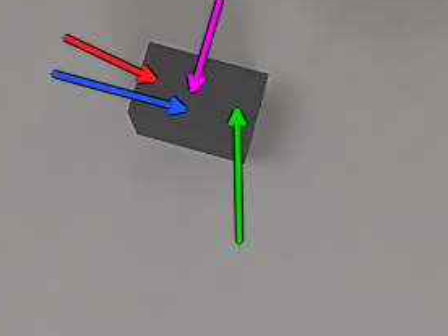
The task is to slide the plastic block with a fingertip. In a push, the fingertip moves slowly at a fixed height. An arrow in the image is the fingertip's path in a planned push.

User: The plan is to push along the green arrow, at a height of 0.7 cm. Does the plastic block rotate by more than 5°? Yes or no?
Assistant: Yes

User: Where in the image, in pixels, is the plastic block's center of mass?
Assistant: (199, 105)

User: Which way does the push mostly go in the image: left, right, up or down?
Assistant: up
